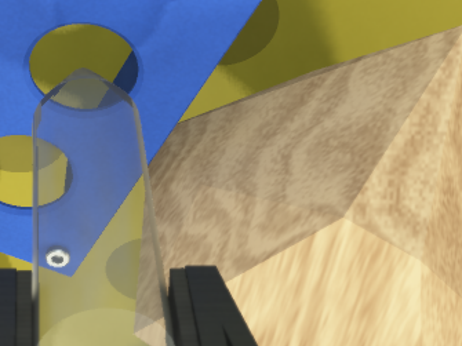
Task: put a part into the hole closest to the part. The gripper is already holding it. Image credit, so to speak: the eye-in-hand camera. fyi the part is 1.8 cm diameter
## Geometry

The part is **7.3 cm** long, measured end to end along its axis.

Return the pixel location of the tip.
(82, 79)
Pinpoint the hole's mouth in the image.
(83, 71)
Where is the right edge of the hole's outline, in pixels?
(137, 77)
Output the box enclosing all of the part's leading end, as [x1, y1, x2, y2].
[70, 67, 95, 90]
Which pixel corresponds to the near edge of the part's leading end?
(83, 67)
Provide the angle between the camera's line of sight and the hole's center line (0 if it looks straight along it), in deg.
38 degrees
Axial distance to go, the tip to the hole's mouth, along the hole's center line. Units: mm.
0.6 mm
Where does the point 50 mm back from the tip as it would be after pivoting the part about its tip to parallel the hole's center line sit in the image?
(61, 289)
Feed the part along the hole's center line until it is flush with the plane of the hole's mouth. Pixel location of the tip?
(82, 77)
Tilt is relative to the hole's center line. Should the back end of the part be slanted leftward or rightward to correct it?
It should be slanted leftward.
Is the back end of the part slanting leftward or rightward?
It slants rightward.
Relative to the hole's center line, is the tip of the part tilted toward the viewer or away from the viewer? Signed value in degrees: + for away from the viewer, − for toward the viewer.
9
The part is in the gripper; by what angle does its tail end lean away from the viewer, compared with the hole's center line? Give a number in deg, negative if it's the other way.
-9
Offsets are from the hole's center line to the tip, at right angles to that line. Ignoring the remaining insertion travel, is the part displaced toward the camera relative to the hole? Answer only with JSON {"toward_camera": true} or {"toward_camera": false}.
{"toward_camera": false}
